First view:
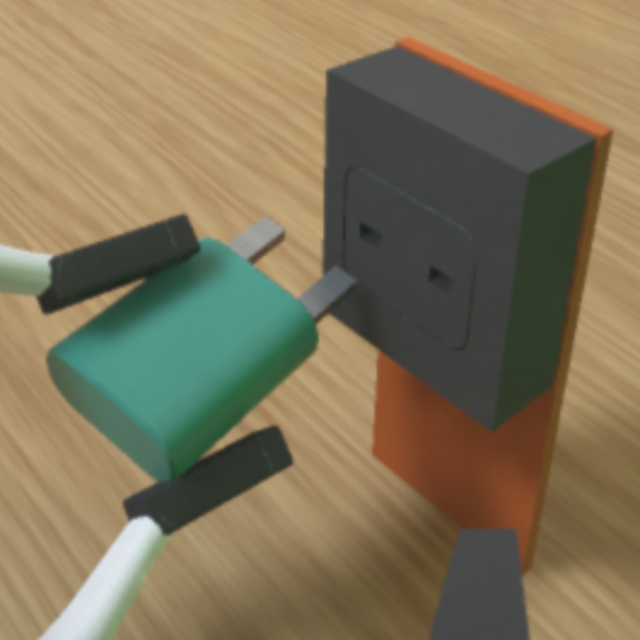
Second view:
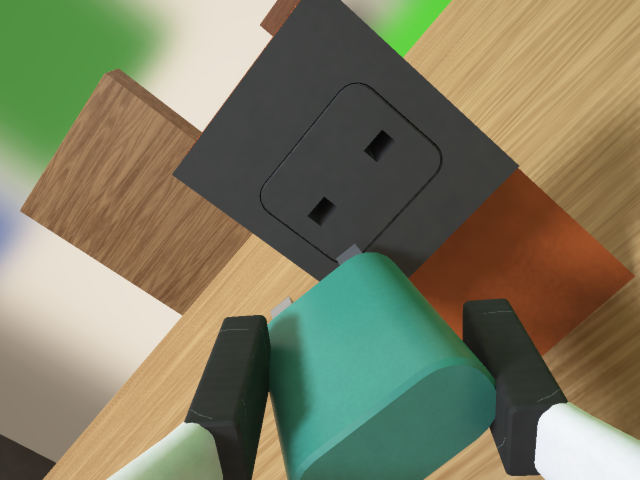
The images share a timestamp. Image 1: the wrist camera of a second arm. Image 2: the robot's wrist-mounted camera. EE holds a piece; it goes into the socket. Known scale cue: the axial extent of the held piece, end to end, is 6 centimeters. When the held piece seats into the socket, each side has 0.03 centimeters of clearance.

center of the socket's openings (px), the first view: [404, 257]
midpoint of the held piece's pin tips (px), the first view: [310, 251]
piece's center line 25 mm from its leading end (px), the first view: [235, 313]
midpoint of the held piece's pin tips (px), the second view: [316, 281]
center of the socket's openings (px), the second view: [350, 179]
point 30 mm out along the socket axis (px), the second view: [362, 221]
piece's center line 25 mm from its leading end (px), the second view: [340, 331]
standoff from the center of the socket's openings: 5 mm
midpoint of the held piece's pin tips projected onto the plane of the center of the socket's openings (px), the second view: [316, 273]
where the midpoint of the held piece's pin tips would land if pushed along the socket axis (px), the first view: [326, 243]
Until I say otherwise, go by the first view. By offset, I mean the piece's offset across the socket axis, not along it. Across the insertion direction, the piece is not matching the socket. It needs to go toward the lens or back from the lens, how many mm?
Toward the lens, 25 mm.
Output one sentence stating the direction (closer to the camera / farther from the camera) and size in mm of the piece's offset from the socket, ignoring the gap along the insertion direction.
The piece is 25 mm farther from the camera.
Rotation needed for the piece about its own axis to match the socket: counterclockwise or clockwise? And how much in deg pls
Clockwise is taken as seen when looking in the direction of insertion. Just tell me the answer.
14 degrees counterclockwise
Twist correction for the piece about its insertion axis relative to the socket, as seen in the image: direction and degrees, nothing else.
counterclockwise 14°
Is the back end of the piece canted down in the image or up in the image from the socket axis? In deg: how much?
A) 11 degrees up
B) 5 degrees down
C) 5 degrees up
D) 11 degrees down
D
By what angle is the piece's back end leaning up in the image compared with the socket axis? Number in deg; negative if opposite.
-11
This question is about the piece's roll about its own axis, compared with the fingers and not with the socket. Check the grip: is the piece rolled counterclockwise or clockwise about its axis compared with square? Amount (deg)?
31 degrees counterclockwise
